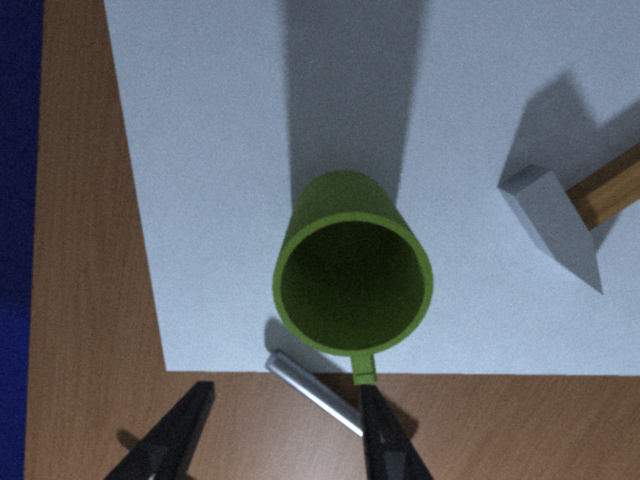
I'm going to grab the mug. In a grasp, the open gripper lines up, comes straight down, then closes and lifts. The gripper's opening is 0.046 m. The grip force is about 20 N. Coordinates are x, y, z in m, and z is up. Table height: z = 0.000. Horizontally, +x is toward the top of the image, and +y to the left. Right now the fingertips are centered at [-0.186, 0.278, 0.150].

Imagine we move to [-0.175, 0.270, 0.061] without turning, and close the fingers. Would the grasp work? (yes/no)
yes
